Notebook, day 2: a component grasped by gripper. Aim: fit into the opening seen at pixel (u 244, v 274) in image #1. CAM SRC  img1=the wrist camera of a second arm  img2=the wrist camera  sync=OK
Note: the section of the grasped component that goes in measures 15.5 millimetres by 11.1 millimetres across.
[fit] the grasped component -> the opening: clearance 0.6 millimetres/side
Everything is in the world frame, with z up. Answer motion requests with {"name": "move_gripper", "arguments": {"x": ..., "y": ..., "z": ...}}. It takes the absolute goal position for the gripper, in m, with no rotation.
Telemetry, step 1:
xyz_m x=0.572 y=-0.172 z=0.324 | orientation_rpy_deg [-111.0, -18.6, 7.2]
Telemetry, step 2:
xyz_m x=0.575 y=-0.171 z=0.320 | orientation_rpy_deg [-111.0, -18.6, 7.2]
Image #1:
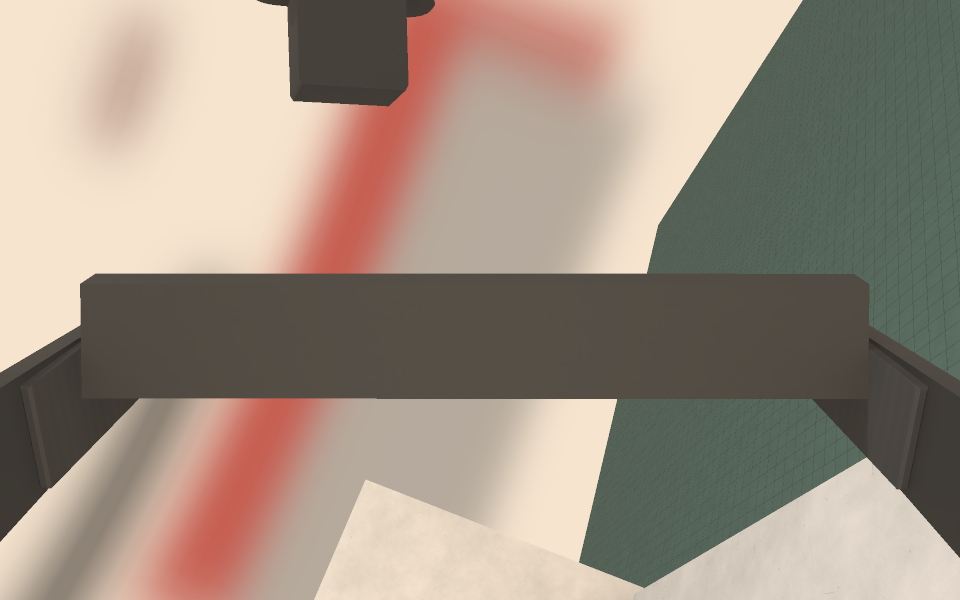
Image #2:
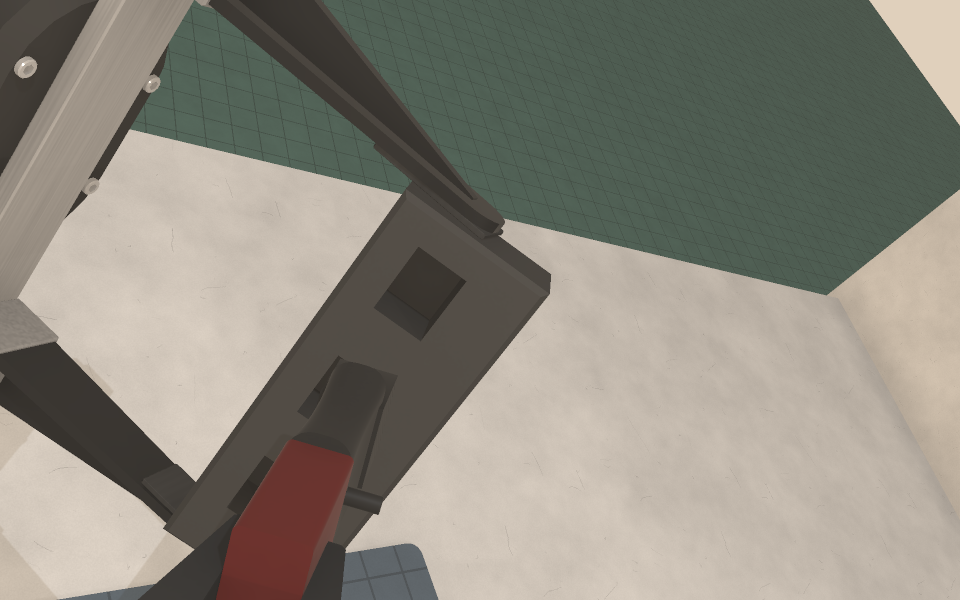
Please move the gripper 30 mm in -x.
{"name": "move_gripper", "arguments": {"x": 0.545, "y": -0.171, "z": 0.320}}
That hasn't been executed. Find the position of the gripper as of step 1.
x=0.572 y=-0.172 z=0.324
